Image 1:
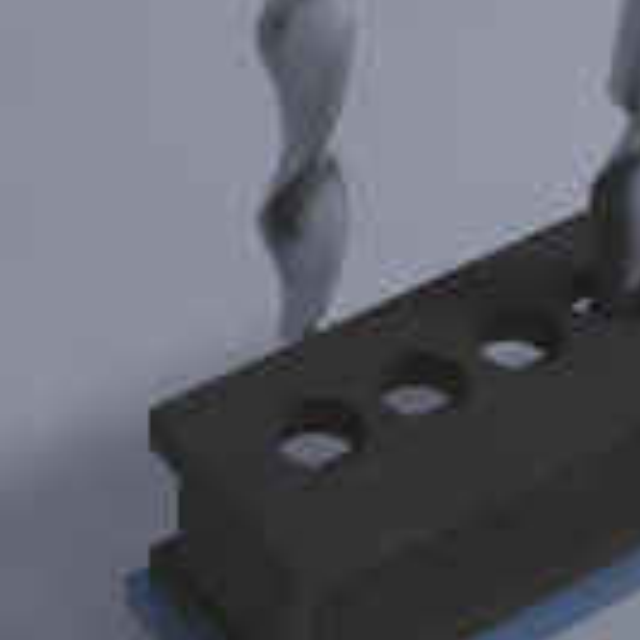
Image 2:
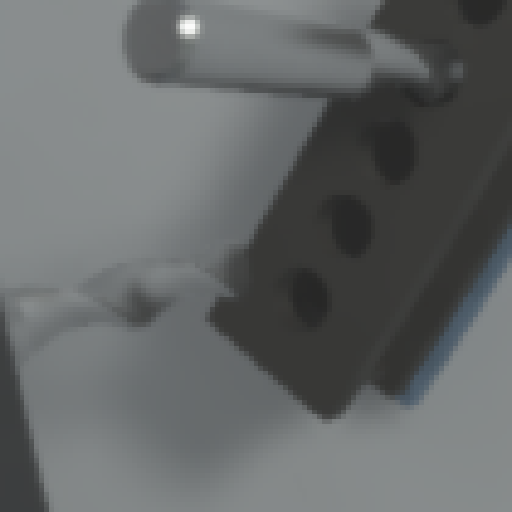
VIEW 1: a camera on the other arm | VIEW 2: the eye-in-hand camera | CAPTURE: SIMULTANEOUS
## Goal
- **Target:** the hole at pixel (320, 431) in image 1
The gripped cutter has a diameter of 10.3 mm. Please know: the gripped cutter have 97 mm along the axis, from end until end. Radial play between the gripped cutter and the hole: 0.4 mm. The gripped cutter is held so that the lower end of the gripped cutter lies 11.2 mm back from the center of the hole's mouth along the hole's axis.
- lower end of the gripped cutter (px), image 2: [237, 268]
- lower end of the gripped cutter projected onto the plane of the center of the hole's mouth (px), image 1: [296, 385]
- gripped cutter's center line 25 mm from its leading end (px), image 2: [142, 294]
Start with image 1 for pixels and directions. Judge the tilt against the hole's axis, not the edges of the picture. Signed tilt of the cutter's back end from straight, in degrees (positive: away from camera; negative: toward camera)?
-4°
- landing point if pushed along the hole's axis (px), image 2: [273, 263]
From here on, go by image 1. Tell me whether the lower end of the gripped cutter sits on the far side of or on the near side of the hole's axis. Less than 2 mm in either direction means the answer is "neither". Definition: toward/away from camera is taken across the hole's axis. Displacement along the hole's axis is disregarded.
far side
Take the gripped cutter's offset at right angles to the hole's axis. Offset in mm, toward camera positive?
-7.2 mm
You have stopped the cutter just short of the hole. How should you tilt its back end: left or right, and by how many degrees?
Right, 2°
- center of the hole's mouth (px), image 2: [300, 299]
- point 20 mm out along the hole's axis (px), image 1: [331, 302]
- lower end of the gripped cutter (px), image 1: [301, 315]
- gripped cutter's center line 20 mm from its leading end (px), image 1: [302, 187]
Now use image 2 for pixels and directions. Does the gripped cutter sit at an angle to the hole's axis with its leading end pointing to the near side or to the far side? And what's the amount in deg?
2 deg to the near side
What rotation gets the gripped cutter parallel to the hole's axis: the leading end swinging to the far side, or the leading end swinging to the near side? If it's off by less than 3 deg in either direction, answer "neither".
neither
